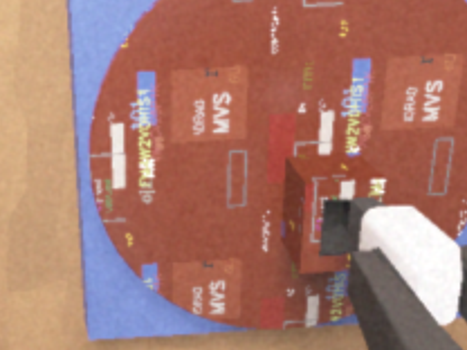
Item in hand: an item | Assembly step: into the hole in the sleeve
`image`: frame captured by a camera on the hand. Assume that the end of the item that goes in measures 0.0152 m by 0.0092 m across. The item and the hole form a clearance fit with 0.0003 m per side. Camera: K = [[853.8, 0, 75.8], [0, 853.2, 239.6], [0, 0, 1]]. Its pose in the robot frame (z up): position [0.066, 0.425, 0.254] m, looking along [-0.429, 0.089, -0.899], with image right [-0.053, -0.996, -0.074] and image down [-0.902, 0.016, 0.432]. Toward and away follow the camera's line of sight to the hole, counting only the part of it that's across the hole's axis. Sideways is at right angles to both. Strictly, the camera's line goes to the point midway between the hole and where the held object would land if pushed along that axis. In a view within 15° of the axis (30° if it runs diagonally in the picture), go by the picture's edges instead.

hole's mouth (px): (341, 227)
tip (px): (365, 223)
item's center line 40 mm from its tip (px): (432, 291)
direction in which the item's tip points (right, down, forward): [-0.07, -0.40, 0.92]
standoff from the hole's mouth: 9.0 mm
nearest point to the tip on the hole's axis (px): (351, 241)
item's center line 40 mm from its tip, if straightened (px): (424, 296)
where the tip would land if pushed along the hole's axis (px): (354, 210)
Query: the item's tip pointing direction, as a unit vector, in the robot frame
[-0.03, 0.14, -0.99]
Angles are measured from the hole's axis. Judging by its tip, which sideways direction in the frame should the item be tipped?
Right
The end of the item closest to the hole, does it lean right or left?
It leans left.
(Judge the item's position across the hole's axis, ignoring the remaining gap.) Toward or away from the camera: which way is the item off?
Toward the camera
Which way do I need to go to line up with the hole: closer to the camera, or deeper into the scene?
Deeper into the scene.
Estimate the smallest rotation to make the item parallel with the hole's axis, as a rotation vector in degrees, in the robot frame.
[-2, -2, 0]
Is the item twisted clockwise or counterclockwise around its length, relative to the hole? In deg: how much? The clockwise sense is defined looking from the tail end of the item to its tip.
0°
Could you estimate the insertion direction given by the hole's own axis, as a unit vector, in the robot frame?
[0.00, 0.10, -0.99]
